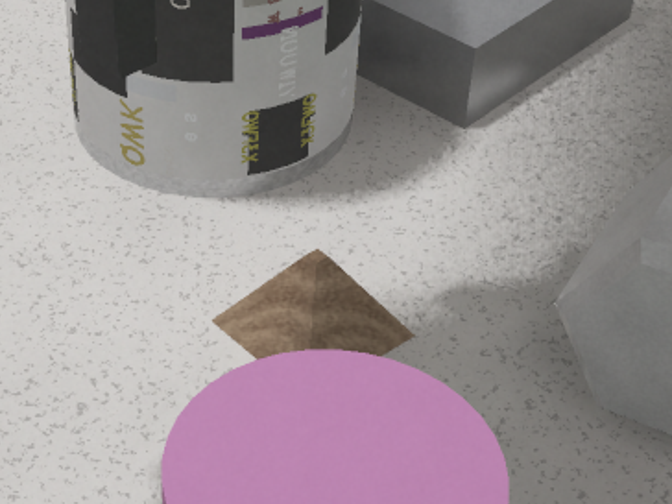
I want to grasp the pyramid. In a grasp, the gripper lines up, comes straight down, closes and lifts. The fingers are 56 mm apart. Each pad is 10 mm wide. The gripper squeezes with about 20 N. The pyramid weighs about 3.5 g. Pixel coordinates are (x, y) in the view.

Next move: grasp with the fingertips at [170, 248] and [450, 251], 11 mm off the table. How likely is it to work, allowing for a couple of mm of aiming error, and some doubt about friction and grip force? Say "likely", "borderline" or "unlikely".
unlikely
